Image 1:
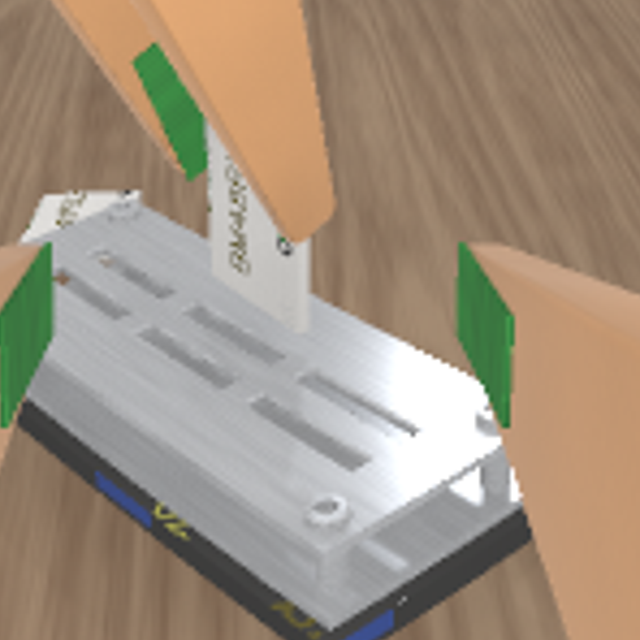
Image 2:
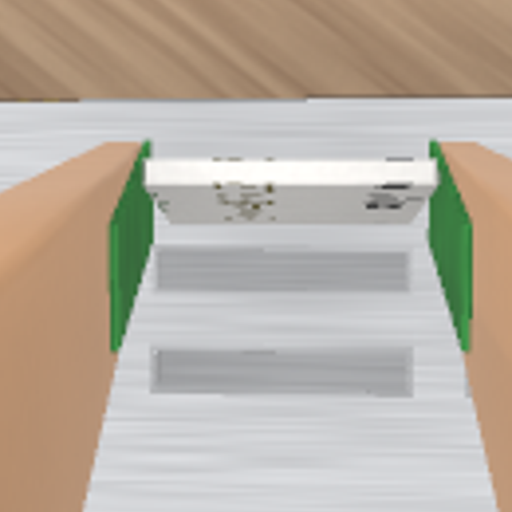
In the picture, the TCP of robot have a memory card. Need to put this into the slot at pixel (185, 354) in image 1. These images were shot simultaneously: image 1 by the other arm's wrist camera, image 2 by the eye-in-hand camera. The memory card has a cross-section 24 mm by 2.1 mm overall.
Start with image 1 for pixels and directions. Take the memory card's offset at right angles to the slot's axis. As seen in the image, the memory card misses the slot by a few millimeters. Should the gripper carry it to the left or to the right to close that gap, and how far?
To the left, 13.6 mm

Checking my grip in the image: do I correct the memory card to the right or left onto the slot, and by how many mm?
Left, 13.6 mm

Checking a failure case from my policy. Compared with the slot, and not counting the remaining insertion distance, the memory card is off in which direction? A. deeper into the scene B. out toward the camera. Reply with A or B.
A

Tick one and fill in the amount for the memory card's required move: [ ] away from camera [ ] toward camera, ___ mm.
Toward camera, 7.3 mm

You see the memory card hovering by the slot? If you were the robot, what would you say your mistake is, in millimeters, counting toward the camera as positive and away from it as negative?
-7.3 mm

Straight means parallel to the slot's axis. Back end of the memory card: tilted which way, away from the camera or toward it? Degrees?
Toward the camera, 6°

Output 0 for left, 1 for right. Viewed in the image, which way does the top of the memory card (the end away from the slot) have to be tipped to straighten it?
0

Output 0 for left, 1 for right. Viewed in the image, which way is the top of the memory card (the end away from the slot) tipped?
1
